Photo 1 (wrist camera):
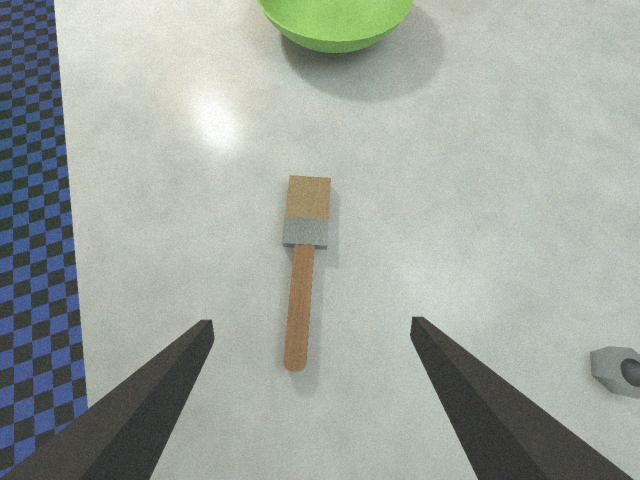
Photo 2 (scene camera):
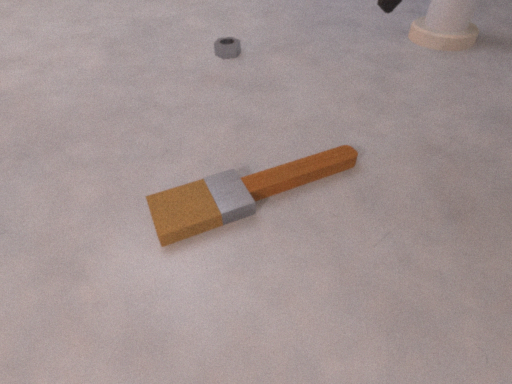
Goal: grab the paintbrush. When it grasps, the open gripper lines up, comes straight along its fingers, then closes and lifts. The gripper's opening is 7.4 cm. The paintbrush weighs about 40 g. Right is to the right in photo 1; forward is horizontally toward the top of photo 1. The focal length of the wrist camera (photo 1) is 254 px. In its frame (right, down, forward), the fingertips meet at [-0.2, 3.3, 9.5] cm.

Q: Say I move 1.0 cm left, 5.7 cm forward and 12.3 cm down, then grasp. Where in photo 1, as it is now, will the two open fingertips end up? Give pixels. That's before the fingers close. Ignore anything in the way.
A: [261, 259] and [343, 259]

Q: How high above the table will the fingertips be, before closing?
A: 0.8 cm

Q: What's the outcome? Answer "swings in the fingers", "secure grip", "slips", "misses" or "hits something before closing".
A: secure grip
